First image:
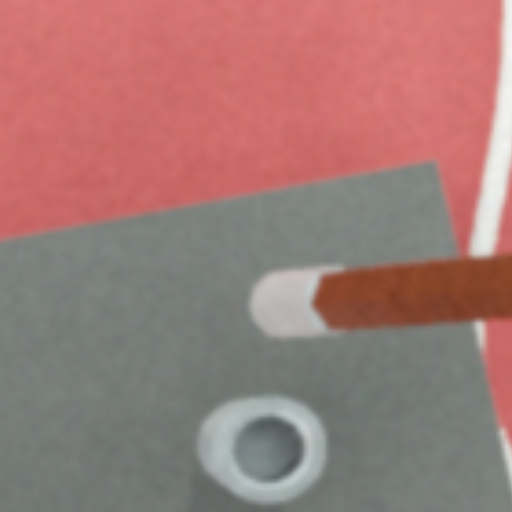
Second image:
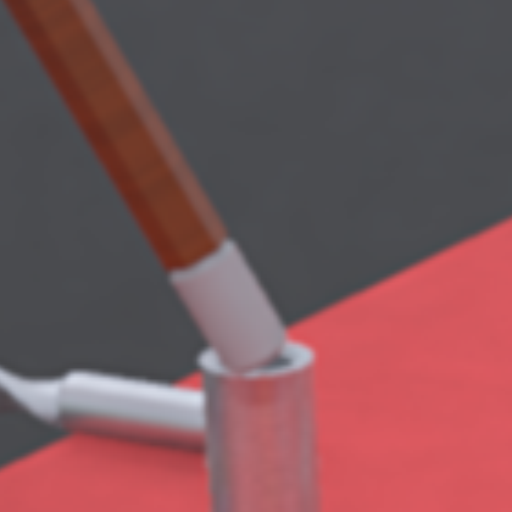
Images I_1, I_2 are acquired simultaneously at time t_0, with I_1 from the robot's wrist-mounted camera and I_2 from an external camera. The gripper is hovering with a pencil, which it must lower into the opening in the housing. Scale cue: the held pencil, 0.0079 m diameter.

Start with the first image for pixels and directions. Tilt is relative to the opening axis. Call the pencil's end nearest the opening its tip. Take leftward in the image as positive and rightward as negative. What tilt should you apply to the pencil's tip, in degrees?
-26°
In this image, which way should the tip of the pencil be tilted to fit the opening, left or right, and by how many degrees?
Right, 26 degrees
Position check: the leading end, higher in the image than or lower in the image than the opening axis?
higher
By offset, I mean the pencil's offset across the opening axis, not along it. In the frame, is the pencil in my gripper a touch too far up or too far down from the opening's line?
up
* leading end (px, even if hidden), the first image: (277, 305)
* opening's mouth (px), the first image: (270, 449)
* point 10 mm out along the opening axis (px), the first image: (275, 451)
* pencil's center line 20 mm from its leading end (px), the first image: (371, 297)
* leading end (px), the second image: (260, 359)
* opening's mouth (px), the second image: (256, 357)
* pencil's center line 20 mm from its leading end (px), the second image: (167, 203)
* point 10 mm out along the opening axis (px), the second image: (251, 273)
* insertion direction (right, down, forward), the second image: [0.00, 0.89, 0.45]
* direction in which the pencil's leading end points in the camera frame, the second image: [0.43, 0.77, 0.47]
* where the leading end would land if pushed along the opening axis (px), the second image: (263, 407)
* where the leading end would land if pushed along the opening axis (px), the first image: (274, 307)
